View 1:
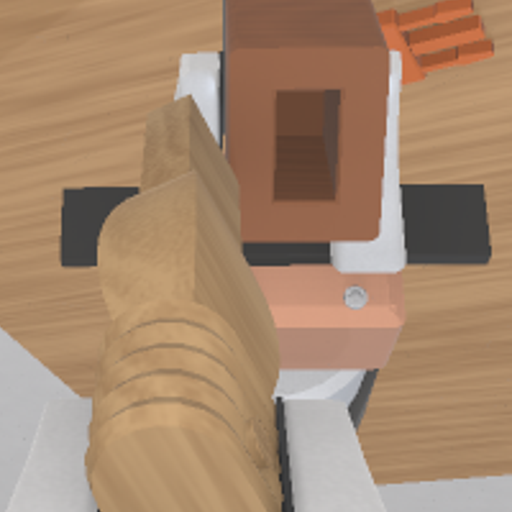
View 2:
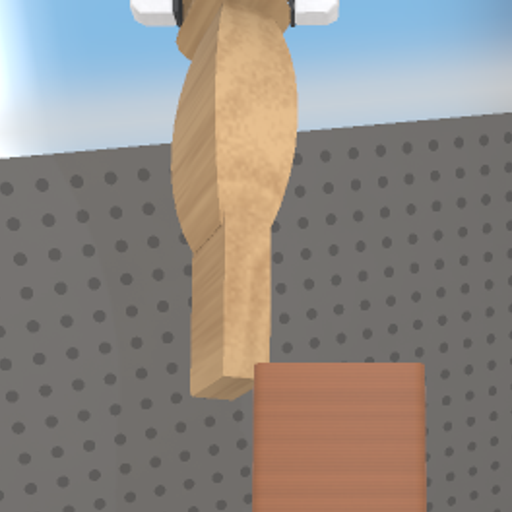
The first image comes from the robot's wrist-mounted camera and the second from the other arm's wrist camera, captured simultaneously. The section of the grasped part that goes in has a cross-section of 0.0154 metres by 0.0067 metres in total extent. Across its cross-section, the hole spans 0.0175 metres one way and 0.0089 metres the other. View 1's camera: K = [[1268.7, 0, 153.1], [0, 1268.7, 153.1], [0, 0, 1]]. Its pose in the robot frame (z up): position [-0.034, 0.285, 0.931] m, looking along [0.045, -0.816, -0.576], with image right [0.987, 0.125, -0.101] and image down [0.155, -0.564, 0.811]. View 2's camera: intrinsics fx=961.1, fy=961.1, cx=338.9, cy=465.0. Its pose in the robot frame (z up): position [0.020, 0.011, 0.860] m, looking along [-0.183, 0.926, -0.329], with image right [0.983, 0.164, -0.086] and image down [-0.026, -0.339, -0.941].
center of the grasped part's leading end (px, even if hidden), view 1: (193, 145)
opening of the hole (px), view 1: (306, 148)
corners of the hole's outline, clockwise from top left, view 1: (276, 92), (340, 91), (335, 202), (274, 203)
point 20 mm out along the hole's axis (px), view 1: (318, 219)
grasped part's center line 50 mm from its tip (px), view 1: (189, 357)
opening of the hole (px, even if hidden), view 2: (339, 388)
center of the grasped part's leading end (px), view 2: (228, 388)
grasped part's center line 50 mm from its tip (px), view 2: (232, 64)
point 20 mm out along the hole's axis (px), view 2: (339, 254)
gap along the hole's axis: 0.2 mm
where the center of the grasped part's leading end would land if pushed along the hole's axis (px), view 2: (228, 390)
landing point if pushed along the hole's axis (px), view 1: (193, 144)
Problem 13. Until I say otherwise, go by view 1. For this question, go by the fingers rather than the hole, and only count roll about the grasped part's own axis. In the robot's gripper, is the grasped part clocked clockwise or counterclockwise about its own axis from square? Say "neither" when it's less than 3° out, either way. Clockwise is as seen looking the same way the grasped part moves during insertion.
counterclockwise
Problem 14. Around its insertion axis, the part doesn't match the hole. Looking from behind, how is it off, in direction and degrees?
Counter-clockwise by 25°
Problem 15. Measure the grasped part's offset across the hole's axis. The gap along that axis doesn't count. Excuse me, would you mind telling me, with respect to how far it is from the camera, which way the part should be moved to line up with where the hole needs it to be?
Farther from the camera
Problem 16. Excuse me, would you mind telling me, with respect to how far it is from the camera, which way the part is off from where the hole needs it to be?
Too near the camera
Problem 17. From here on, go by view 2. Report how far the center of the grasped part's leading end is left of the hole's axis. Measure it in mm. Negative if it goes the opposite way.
15.9
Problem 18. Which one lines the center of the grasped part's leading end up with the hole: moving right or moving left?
right
